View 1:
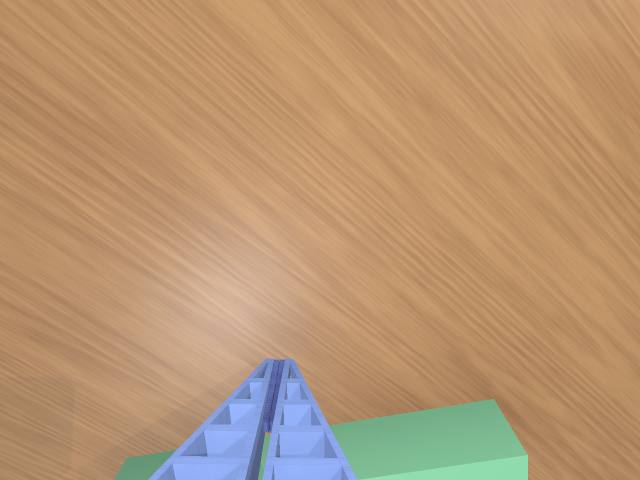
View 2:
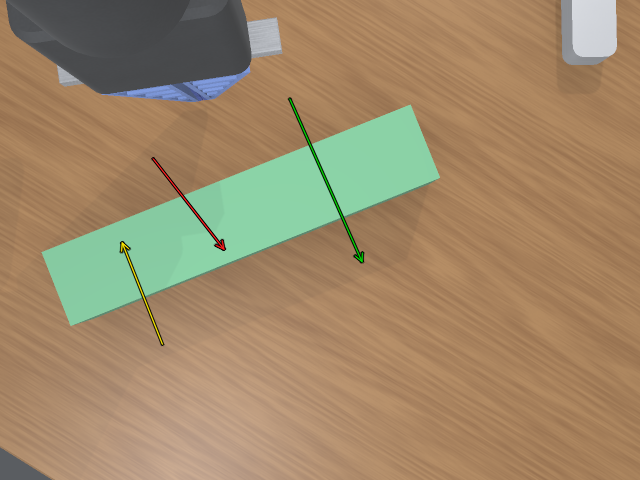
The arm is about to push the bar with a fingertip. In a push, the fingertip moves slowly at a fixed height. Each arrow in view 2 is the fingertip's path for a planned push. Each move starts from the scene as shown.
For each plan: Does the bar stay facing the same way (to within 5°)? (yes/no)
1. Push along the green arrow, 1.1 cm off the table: no
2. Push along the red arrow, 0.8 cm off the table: no
